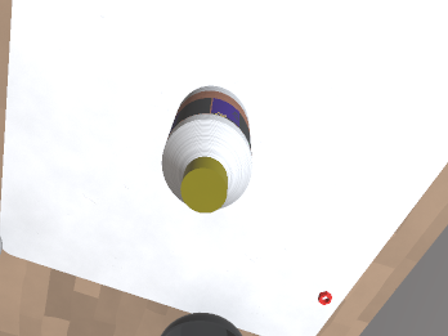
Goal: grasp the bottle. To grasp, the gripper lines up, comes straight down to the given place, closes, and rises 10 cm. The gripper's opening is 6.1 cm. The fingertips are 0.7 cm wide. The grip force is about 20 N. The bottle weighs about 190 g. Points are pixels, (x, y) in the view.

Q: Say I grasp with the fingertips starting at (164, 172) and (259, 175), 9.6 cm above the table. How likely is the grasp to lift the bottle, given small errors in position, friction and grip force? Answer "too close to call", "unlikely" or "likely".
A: likely
